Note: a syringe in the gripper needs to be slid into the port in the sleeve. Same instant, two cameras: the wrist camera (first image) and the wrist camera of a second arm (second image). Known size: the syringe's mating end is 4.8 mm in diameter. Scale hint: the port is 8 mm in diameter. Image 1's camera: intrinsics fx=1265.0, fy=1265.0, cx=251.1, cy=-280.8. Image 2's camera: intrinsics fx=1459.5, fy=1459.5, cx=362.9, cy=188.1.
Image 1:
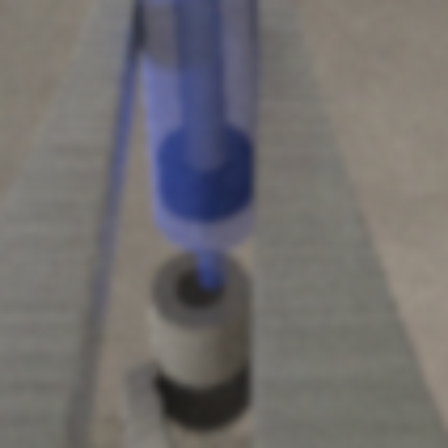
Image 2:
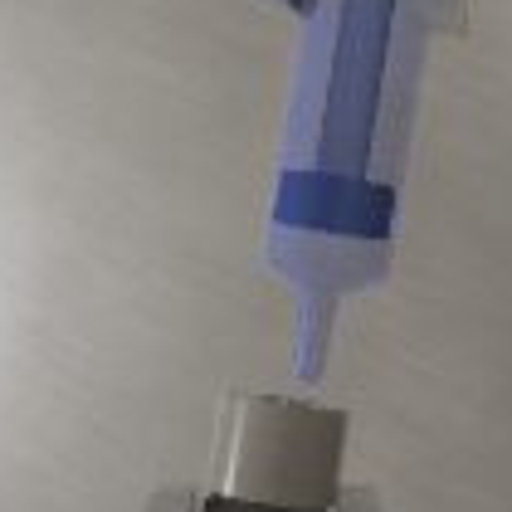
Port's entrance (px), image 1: (200, 287)
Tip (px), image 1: (213, 278)
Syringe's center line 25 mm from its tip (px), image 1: (205, 152)
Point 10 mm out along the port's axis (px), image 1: (197, 239)
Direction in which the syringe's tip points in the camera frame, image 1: [0.03, 0.91, 0.41]
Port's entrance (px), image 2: (287, 399)
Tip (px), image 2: (305, 381)
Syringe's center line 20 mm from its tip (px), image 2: (332, 218)
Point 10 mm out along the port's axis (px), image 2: (300, 318)
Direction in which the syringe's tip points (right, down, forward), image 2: [-0.16, 0.98, -0.10]
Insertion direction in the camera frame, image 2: [-0.16, 0.98, -0.10]
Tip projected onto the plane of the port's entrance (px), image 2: (302, 402)
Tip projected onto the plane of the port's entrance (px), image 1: (214, 290)

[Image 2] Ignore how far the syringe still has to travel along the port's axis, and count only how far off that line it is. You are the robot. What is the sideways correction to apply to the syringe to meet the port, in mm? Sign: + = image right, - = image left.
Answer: -1.9 mm

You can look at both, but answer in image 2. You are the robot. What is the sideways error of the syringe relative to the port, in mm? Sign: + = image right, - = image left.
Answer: +1.9 mm

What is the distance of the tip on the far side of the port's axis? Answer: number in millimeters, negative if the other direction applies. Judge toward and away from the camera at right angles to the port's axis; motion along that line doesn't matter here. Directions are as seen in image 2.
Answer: -1.3
